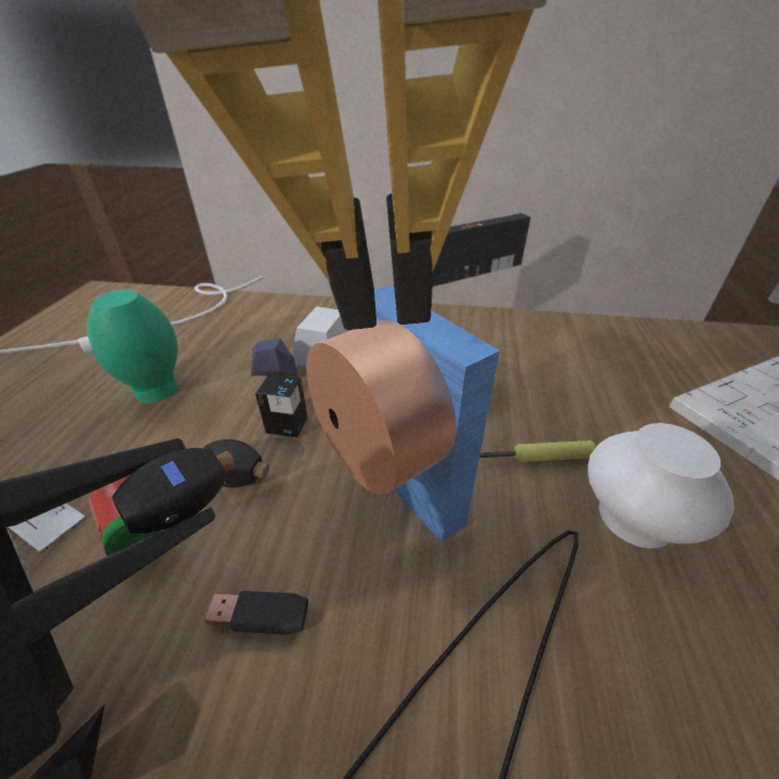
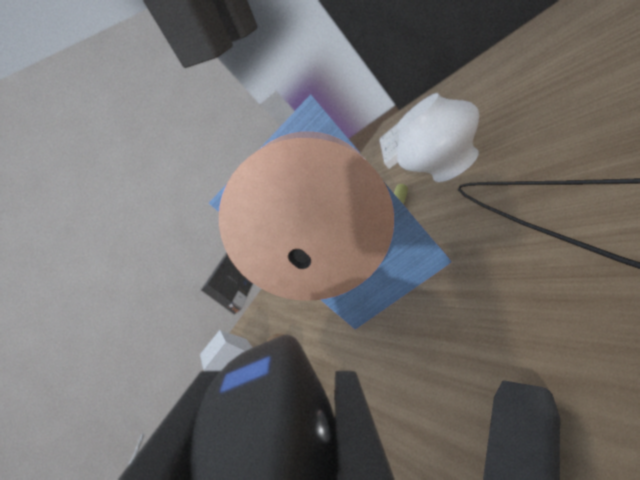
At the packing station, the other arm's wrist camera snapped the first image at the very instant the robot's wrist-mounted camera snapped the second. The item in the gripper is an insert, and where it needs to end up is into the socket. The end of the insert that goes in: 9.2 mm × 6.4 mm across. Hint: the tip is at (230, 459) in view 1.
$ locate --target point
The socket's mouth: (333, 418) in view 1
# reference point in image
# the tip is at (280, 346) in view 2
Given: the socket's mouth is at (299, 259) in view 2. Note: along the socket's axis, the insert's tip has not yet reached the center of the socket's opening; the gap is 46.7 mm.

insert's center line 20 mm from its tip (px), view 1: (181, 484)
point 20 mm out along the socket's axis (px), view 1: (293, 437)
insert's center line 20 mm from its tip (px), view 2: (273, 407)
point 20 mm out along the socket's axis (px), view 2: (297, 286)
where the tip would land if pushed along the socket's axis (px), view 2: (292, 262)
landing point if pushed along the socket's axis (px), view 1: (330, 413)

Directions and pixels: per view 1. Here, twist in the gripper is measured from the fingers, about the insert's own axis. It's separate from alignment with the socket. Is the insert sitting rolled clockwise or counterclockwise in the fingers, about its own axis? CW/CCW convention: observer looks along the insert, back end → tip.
counterclockwise

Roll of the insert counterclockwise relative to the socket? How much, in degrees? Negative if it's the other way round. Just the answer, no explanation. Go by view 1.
-20

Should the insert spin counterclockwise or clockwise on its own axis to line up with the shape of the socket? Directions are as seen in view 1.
counterclockwise

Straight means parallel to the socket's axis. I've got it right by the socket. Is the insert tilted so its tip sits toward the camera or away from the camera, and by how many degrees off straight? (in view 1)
Tip away from the camera, 10°

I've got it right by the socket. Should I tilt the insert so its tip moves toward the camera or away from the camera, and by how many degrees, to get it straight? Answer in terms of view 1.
Tip toward the camera, 10°

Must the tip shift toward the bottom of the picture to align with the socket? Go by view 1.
yes

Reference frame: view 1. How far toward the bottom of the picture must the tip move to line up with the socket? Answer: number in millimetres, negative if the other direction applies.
3

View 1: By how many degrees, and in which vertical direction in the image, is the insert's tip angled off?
2° up

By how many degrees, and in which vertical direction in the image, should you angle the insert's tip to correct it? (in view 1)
2° down

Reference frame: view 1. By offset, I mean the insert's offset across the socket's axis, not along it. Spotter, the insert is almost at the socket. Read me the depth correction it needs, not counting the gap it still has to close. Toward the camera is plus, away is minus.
+2 mm

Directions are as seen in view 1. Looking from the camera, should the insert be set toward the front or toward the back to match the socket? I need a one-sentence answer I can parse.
It should be set toward the front.

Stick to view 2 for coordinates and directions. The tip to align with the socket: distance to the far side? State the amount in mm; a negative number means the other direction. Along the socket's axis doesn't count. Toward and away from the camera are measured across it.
-2

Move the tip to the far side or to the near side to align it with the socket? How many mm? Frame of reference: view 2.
2 mm to the near side
